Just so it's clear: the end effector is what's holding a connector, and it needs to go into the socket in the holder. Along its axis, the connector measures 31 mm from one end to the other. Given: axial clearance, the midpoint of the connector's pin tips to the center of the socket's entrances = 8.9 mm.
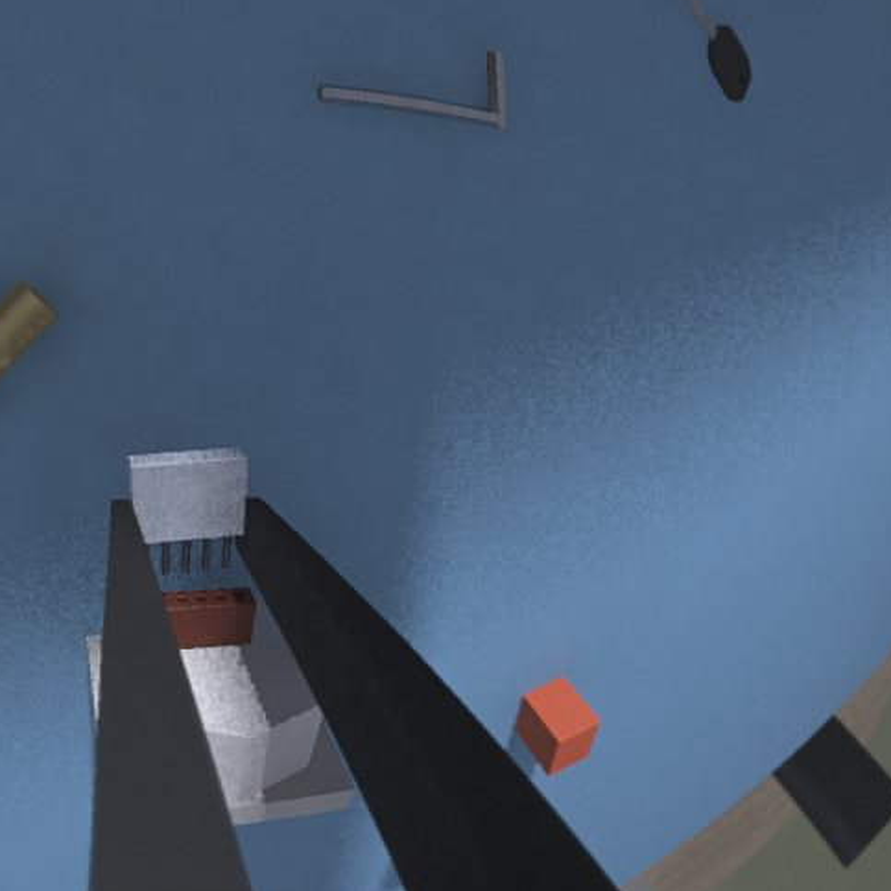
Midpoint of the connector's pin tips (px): (185, 570)
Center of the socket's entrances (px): (201, 597)
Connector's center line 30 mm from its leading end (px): (187, 458)
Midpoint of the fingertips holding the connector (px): (183, 520)
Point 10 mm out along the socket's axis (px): (204, 564)
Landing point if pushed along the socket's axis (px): (183, 601)

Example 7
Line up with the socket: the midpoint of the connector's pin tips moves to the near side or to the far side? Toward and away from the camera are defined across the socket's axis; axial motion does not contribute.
Far side

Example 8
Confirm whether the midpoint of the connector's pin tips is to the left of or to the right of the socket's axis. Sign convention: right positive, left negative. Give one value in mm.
-4.4

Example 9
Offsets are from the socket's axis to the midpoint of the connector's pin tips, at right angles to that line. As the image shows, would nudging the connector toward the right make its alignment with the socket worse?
No

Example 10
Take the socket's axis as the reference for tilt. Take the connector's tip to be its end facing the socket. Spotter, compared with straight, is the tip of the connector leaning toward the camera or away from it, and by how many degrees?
Away from the camera, 2°

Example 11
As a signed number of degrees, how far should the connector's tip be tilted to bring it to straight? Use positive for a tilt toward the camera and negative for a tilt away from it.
+2°
